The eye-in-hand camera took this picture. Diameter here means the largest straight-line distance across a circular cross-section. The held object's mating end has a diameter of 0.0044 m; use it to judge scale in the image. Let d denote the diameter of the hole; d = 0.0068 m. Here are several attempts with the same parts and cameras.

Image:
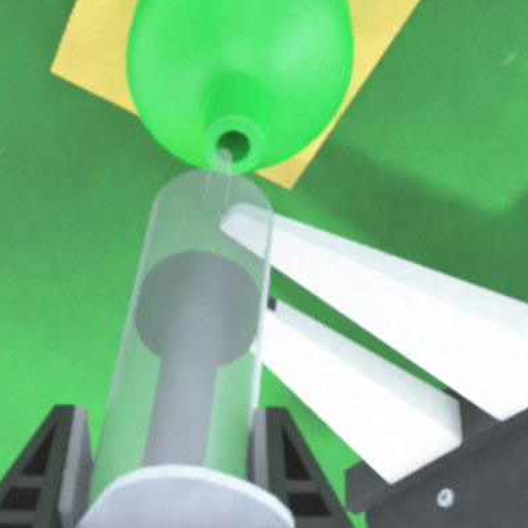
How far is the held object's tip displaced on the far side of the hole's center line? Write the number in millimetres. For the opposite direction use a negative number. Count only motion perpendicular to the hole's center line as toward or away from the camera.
-1
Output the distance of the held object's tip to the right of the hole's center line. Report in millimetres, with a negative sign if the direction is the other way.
-2
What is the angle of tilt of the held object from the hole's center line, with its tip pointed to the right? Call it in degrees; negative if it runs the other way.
2.7

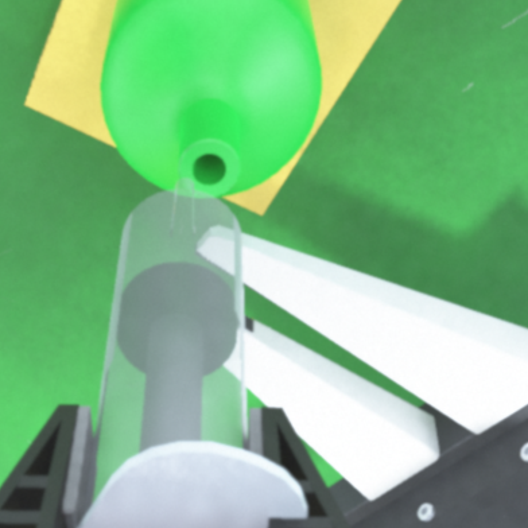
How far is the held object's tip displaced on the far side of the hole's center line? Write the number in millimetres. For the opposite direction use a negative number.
0
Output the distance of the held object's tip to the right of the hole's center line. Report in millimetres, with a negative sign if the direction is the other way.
-5
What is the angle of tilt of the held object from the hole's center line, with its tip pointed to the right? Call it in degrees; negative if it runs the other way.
0.3

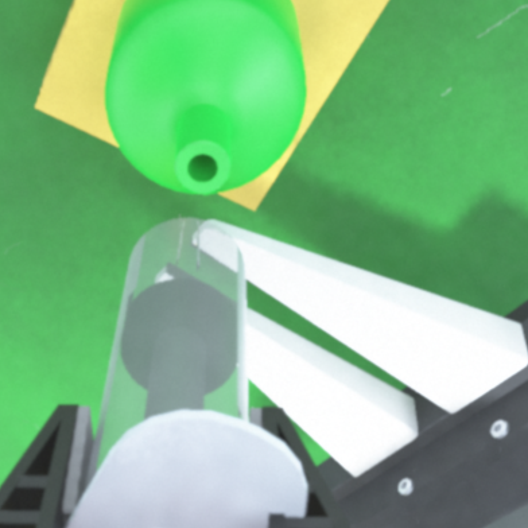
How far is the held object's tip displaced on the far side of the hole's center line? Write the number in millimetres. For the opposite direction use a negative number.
-1
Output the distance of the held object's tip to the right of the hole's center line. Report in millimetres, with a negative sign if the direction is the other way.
-2
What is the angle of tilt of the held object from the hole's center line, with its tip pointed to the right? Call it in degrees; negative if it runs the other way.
1.0

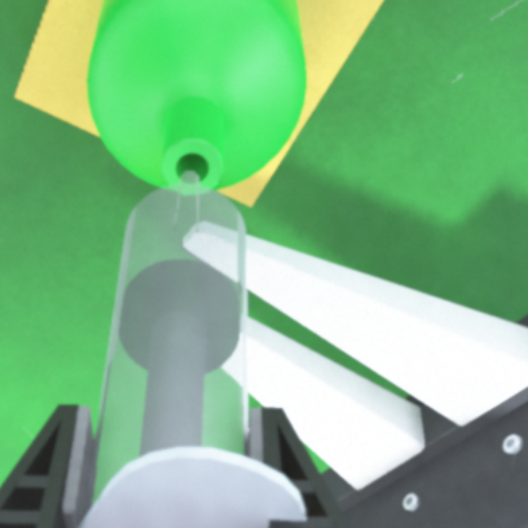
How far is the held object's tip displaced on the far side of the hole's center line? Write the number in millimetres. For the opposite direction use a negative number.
-2
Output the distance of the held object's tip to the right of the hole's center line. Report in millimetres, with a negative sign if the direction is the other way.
0
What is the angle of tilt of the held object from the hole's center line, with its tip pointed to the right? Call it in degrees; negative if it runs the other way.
0.7

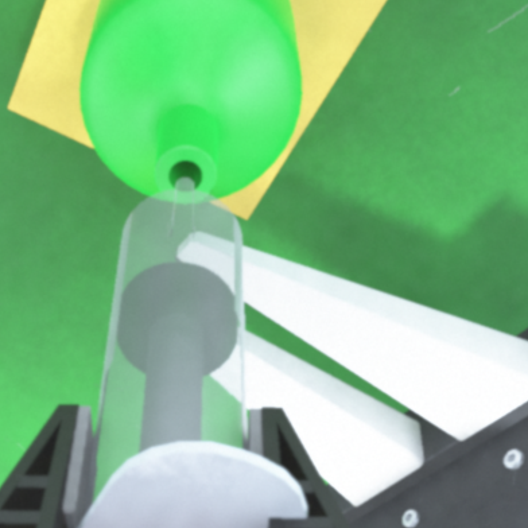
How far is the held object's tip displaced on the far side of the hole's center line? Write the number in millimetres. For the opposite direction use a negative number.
0
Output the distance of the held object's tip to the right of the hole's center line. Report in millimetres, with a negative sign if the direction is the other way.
0
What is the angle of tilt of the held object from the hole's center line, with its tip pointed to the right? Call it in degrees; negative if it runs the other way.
0.0

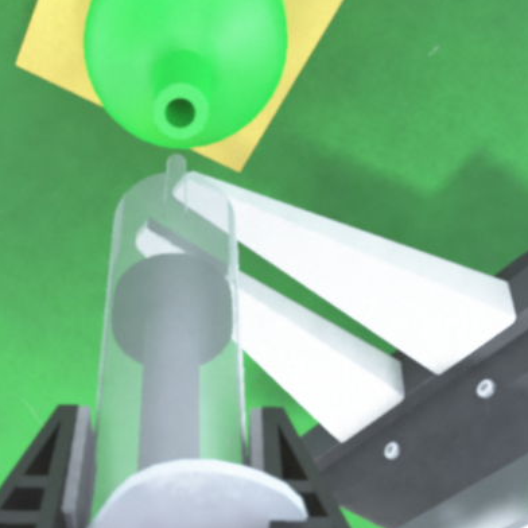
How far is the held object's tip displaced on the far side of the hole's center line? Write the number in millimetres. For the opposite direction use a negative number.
-4
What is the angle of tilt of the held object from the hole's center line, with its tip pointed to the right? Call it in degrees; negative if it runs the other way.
-1.4

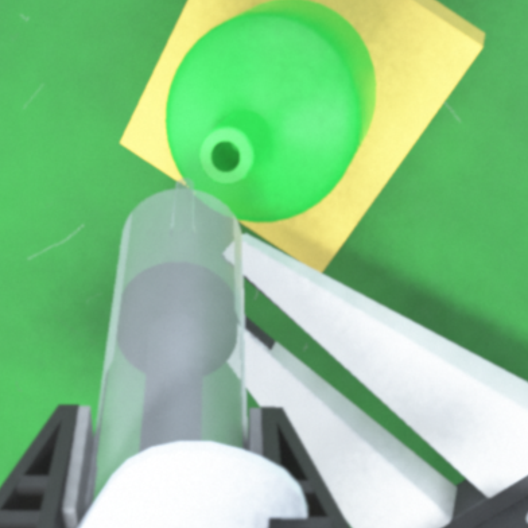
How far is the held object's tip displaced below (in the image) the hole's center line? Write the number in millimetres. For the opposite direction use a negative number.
-1
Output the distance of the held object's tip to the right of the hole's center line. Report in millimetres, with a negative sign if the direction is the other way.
-1
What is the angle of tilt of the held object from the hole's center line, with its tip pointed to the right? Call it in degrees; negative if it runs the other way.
-15.0

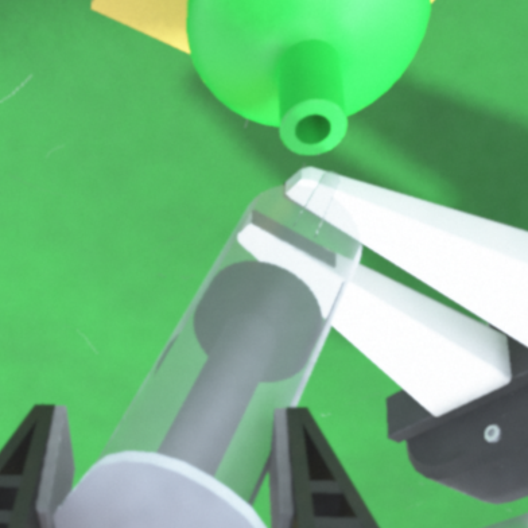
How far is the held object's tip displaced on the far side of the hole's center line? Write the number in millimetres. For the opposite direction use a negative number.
5
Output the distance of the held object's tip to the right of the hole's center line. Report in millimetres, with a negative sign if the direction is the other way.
3
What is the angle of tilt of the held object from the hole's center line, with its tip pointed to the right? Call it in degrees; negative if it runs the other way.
17.5
